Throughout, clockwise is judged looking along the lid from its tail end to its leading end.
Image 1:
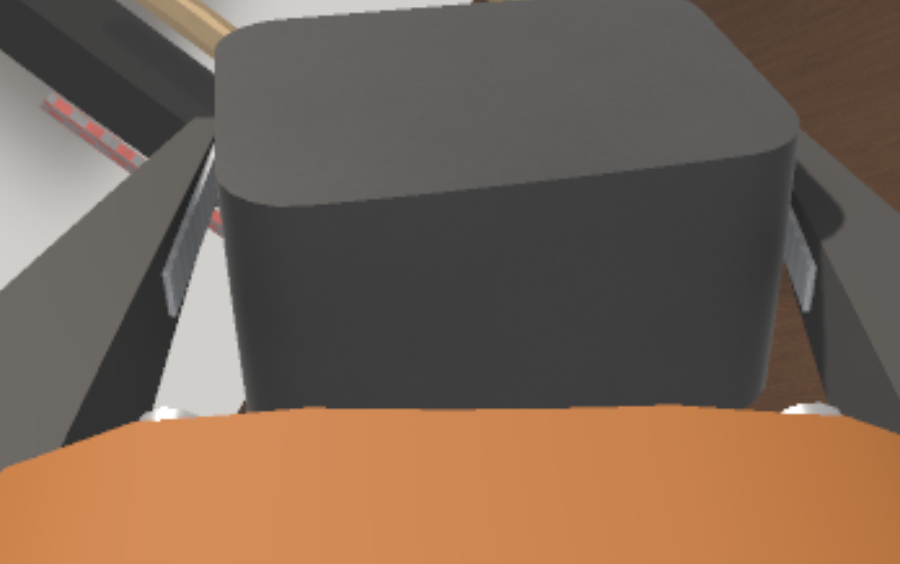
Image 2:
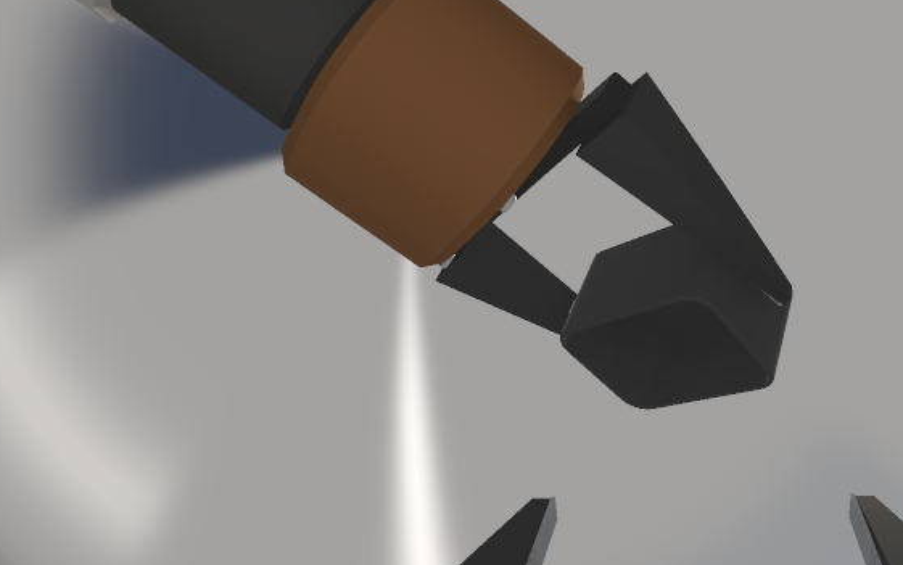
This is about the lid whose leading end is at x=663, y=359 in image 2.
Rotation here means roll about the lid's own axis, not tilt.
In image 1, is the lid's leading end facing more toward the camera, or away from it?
Away

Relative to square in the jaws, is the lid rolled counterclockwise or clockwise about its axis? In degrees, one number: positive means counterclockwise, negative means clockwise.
11

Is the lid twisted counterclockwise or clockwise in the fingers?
Counterclockwise
